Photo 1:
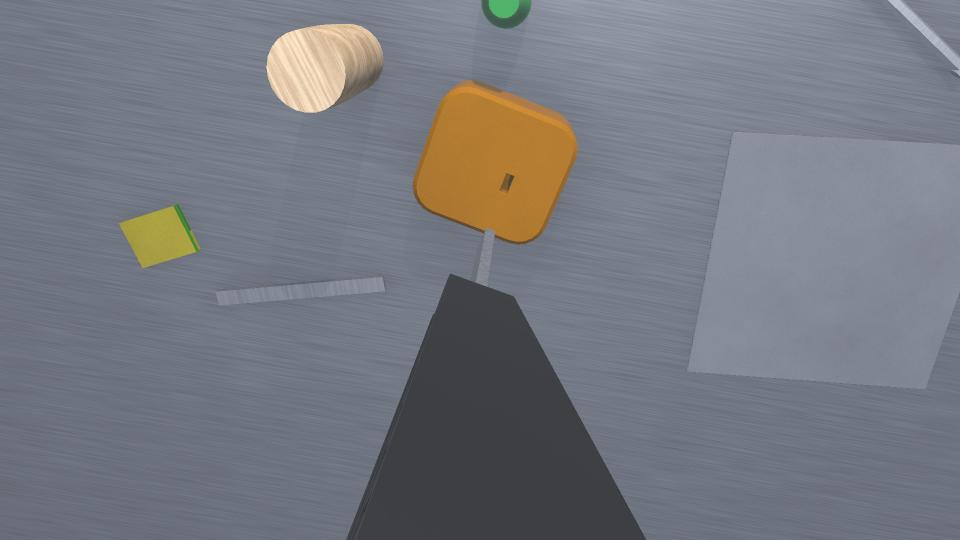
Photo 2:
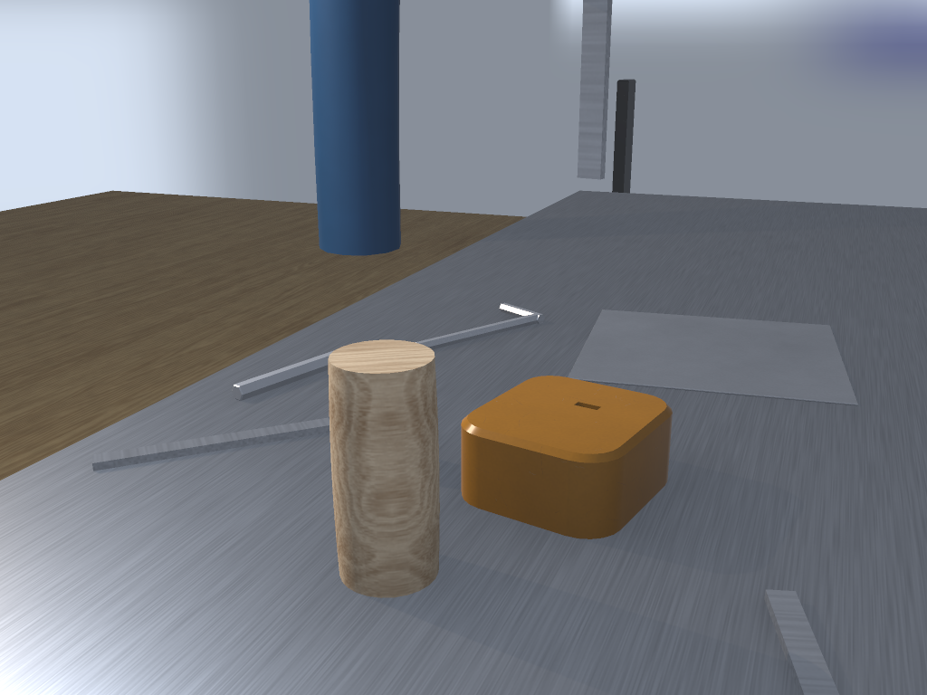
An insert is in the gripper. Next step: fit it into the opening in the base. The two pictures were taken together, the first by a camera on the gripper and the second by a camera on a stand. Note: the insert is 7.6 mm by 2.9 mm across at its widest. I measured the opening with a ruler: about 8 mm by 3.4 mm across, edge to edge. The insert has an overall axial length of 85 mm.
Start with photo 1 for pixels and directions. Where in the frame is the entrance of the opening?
(506, 183)
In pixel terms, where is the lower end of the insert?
(485, 240)
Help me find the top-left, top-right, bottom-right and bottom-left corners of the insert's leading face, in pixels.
(486, 227), (495, 231), (485, 252), (476, 249)
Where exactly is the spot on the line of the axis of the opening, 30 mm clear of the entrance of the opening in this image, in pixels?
(504, 204)
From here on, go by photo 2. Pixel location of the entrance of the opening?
(587, 405)
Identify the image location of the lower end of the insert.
(590, 178)
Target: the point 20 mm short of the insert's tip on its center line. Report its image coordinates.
(593, 108)
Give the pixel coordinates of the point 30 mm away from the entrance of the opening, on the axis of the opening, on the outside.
(591, 317)
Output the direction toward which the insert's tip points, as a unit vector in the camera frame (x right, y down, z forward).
[0.01, 0.95, 0.31]
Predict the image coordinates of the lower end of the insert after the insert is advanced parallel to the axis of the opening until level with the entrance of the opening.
(582, 409)
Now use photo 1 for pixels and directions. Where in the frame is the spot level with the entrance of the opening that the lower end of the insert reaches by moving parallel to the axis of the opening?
(496, 180)
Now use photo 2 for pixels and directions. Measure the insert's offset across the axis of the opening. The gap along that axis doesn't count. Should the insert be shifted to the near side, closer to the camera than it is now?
No
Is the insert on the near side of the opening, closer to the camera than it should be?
Yes
